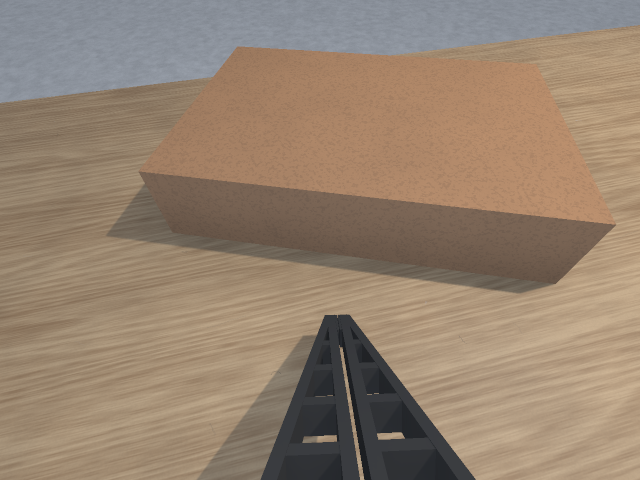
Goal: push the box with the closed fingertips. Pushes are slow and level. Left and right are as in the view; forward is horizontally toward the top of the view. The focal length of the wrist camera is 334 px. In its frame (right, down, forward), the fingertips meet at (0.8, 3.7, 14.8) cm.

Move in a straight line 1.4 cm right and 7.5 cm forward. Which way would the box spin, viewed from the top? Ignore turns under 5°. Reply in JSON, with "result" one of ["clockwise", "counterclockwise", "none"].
{"result": "none"}
